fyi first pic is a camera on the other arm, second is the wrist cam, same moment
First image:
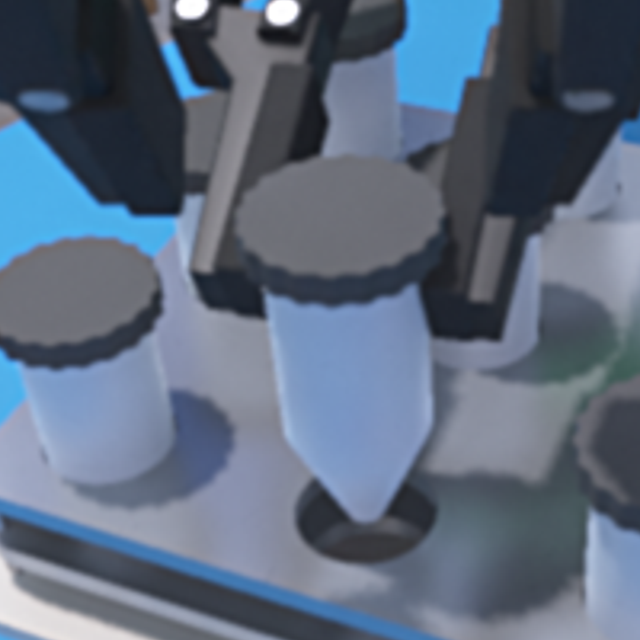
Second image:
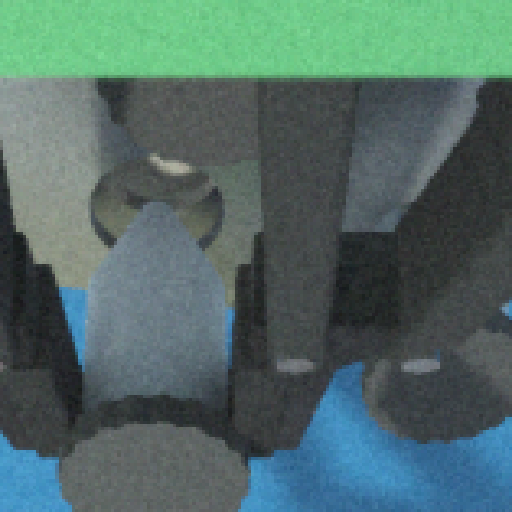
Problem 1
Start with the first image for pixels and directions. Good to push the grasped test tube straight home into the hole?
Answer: Yes. It's lined up and straight, so slide it straight in.
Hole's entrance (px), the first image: (365, 510)
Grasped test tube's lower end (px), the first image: (366, 509)
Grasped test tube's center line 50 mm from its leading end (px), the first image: (344, 274)
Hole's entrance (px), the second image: (156, 213)
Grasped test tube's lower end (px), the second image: (157, 214)
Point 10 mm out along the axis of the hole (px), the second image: (156, 252)
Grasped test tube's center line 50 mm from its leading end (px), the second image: (154, 429)
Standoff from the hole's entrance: 0.2 mm
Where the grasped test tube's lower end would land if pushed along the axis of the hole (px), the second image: (157, 213)
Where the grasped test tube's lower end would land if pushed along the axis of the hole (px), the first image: (366, 510)
